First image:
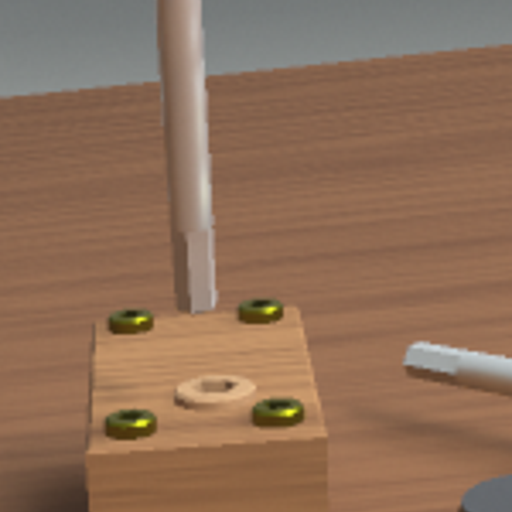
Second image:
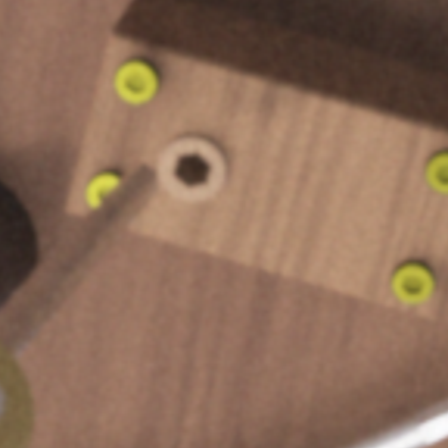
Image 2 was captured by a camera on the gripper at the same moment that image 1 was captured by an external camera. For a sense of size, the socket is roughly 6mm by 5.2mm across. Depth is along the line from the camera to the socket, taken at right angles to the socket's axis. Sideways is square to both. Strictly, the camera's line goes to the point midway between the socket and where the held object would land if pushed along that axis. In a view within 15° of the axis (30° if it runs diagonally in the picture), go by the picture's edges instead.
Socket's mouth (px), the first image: (214, 386)
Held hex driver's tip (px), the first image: (196, 307)
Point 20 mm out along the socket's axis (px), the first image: (206, 220)
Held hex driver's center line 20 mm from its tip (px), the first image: (186, 138)
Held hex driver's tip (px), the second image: (144, 179)
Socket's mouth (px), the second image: (192, 170)
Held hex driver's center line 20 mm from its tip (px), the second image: (96, 233)
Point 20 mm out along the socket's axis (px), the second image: (166, 228)
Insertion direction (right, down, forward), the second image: [0.09, -0.26, 0.96]
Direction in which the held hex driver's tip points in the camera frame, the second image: [0.20, -0.22, 0.96]
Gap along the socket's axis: 11 mm
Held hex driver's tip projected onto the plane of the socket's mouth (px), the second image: (159, 148)
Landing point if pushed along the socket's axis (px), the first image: (201, 400)
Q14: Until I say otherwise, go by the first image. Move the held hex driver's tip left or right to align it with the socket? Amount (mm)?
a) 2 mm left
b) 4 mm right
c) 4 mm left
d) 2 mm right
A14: d
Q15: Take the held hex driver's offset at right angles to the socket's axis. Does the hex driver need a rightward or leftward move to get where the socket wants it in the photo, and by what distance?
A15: Rightward, 2 mm
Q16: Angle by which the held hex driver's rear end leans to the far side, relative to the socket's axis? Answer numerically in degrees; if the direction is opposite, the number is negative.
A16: -6.8
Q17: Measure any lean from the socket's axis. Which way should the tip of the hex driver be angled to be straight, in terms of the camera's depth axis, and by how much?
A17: Toward the camera, 6.8°
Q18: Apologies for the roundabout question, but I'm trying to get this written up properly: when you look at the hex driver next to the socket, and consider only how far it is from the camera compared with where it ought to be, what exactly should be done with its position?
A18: Move it farther from the camera
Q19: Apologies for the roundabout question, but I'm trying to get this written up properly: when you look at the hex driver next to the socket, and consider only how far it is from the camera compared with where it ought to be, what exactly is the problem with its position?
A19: It's too close to the camera
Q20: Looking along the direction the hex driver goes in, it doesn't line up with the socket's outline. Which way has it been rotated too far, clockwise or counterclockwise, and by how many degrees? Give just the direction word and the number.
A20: counterclockwise 15.3
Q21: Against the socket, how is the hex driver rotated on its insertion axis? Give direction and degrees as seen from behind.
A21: Anticlockwise 15.3°
